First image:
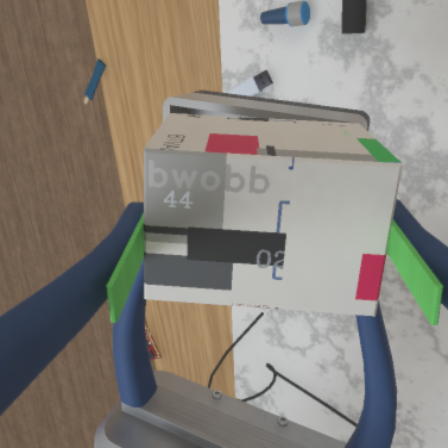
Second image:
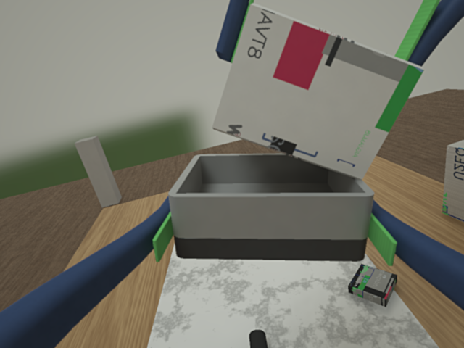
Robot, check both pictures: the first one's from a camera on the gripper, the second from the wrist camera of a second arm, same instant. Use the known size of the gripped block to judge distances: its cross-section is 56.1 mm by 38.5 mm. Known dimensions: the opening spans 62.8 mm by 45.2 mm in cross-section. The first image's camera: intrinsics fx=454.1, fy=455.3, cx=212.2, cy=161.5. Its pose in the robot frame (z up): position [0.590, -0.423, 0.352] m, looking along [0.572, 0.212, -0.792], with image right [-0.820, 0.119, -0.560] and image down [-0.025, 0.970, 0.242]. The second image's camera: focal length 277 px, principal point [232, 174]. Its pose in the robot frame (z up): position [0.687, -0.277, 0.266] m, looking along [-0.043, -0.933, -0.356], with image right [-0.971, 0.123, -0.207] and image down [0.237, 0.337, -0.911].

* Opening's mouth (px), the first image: [247, 182]
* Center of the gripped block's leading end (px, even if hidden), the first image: [258, 178]
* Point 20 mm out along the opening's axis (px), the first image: [225, 201]
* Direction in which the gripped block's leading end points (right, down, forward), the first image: [0.06, -0.30, 0.95]
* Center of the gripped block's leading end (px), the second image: [281, 141]
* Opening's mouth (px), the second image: [265, 170]
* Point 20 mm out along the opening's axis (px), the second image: [265, 121]
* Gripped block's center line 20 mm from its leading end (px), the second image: [301, 94]
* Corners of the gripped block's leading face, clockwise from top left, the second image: [223, 112], [330, 150], [358, 179], [213, 129]
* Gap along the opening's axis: 11 mm
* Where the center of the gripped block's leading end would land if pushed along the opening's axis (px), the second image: [281, 165]
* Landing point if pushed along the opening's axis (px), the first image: [268, 169]

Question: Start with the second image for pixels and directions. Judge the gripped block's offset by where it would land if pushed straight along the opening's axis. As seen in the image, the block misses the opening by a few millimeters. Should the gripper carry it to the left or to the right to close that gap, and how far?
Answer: To the left, 7 mm

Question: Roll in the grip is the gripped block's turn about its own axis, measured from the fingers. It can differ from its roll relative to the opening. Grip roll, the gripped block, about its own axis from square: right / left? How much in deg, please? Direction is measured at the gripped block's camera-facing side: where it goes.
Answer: Left, 4.6 degrees

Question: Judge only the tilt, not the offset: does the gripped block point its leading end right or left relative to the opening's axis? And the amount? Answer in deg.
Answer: Left, 20.9 degrees

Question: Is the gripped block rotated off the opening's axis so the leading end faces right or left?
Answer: Left

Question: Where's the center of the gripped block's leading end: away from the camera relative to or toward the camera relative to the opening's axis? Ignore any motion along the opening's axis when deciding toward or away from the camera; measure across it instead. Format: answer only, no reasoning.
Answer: Away

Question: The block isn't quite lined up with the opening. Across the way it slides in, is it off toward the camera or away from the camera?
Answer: away

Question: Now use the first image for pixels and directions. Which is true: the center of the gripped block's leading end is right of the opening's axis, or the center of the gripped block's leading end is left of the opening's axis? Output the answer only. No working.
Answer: Right

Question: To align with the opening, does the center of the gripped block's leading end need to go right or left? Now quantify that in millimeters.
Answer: Left, 7 mm
